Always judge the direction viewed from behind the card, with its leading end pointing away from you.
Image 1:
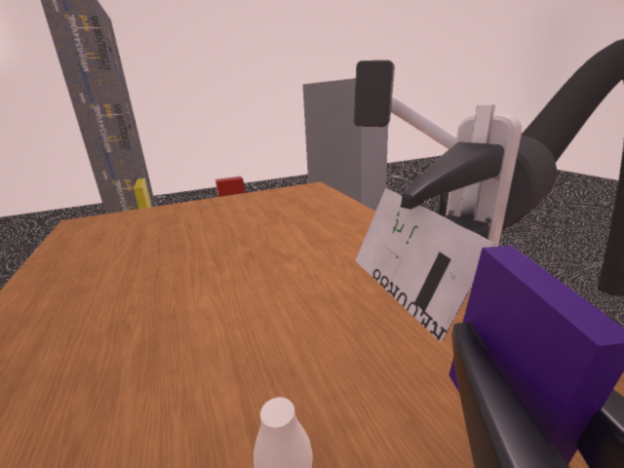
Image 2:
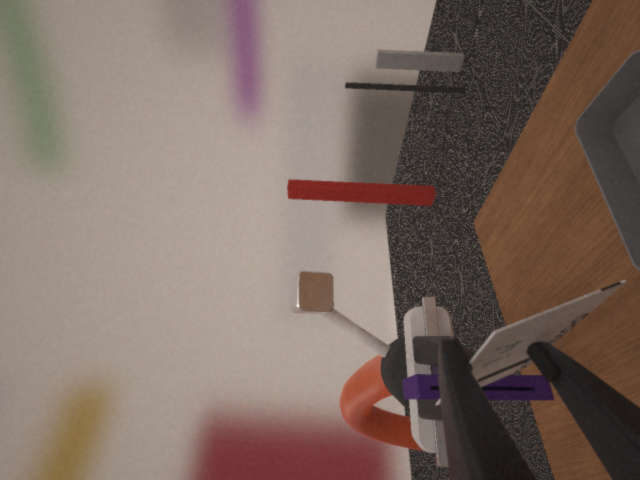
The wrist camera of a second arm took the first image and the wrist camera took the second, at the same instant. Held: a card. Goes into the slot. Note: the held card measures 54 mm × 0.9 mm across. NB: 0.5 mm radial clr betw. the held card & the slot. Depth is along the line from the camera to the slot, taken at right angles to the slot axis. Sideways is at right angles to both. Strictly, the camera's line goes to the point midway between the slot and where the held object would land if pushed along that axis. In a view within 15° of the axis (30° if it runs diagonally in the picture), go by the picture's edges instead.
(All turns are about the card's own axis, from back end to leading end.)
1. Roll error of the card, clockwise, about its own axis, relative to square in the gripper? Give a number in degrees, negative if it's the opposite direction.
-20
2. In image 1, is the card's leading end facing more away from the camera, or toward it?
toward
